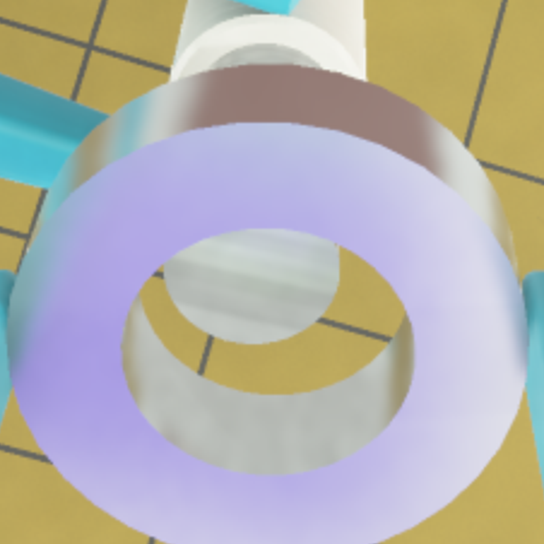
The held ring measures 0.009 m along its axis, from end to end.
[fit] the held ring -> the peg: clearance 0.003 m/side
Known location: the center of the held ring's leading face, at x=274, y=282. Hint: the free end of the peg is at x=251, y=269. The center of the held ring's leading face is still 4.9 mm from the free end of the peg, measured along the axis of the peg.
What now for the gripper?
Shift the held ring 2 mm away from the camera. Then guide it straight on.
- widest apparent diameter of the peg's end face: 176 px
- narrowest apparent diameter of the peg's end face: 151 px
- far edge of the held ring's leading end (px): x=258, y=476
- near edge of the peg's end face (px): x=257, y=192
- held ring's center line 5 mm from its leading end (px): x=271, y=322
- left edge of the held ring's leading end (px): x=32, y=263
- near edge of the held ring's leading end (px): x=293, y=63
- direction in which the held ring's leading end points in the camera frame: [-0.01, -0.40, 0.91]
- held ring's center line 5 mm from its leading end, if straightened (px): x=271, y=322
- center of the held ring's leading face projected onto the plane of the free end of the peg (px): x=276, y=245
